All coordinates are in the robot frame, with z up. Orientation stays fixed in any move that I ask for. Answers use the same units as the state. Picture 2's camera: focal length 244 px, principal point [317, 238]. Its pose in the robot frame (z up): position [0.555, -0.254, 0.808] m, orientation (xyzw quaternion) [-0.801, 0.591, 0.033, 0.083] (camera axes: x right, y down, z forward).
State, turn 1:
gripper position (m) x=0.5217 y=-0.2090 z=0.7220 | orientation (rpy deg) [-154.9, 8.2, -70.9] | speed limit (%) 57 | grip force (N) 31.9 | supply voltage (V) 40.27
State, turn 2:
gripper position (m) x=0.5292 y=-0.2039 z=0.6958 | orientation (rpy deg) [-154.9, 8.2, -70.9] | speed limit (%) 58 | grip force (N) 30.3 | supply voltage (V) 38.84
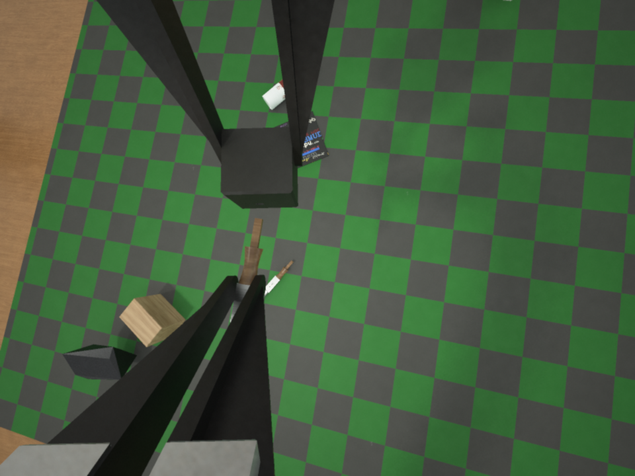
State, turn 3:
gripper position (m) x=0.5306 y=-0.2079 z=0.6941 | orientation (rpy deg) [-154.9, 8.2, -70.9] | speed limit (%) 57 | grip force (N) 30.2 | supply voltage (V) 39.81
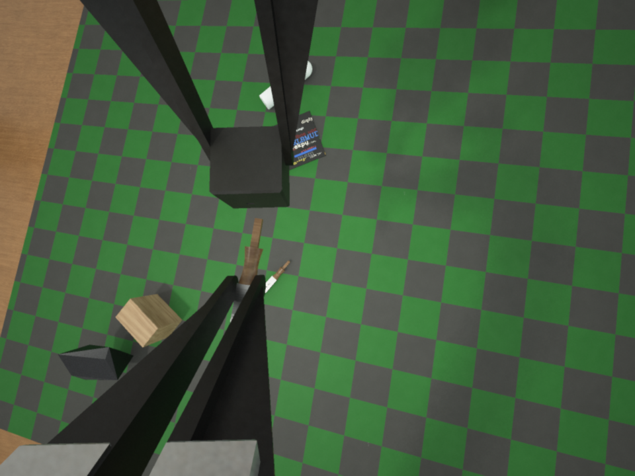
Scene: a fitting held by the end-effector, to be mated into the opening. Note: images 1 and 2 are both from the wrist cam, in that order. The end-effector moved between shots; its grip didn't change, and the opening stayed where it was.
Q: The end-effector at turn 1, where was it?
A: x=0.5217 y=-0.2090 z=0.7220
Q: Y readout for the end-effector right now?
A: -0.2079 m
